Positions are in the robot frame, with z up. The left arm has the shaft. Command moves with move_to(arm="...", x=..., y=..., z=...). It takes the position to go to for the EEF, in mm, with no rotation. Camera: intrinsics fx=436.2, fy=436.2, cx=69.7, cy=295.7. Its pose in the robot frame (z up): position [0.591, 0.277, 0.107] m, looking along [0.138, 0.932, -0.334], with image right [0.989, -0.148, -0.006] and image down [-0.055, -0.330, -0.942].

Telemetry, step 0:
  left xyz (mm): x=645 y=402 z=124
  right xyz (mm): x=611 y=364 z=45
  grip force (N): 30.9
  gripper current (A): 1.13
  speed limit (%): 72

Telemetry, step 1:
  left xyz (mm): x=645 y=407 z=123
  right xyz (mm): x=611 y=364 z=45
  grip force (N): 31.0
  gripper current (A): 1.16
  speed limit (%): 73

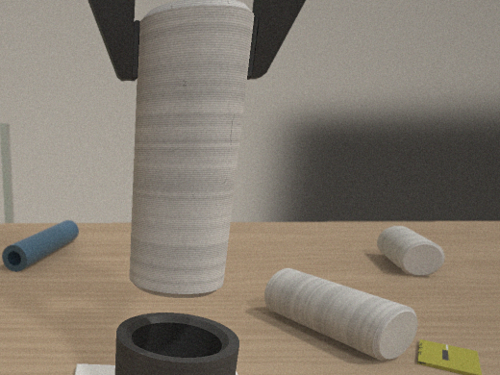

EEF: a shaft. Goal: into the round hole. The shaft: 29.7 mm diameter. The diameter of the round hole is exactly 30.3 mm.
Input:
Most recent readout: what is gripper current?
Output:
1.16 A
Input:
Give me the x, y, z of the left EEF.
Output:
x=645 y=407 z=123
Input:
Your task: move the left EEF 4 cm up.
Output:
move_to(arm="left", x=645, y=407, z=163)
